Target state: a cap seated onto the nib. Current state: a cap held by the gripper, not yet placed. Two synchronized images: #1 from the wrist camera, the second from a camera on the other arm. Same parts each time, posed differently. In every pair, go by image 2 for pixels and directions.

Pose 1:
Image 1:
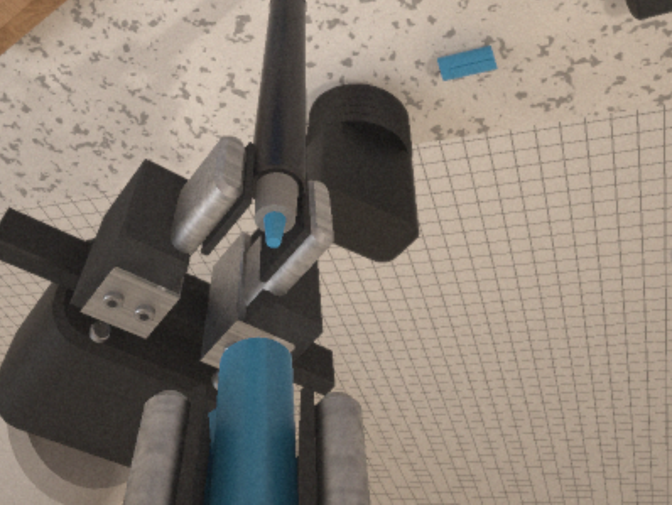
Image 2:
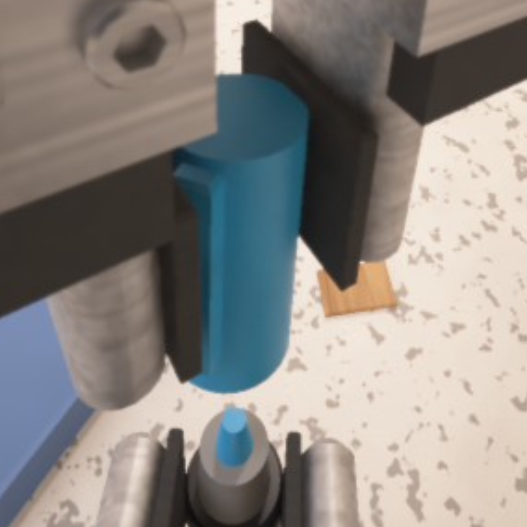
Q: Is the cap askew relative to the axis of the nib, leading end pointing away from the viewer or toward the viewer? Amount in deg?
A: Toward, 5°
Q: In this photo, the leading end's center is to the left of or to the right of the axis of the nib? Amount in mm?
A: Left, 0.5 mm
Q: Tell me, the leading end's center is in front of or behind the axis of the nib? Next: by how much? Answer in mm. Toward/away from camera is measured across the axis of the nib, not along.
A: In front, 3.2 mm
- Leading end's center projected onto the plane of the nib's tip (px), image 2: (230, 448)

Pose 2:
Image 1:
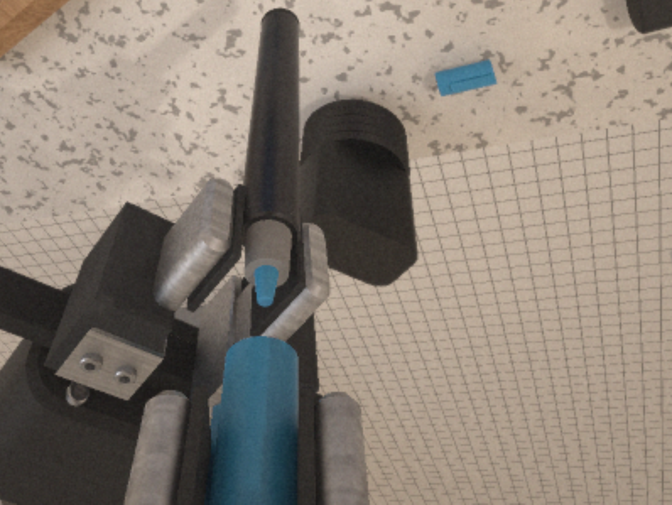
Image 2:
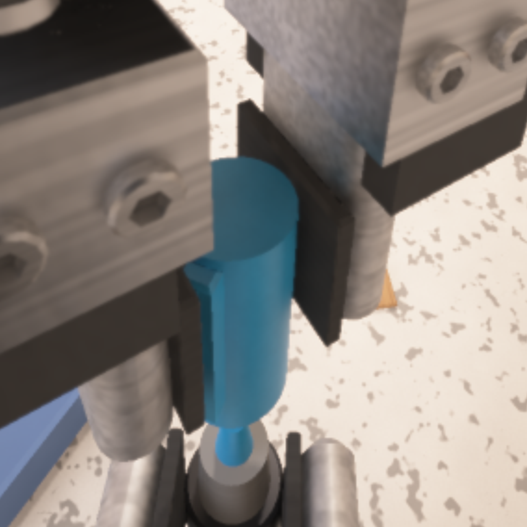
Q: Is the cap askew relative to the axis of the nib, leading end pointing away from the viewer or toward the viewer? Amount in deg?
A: 0°
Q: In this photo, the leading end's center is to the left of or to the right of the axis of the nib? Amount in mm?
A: 0.0 mm
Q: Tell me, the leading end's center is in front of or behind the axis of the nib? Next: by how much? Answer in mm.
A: 0.0 mm
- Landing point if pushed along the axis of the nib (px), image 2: (234, 419)
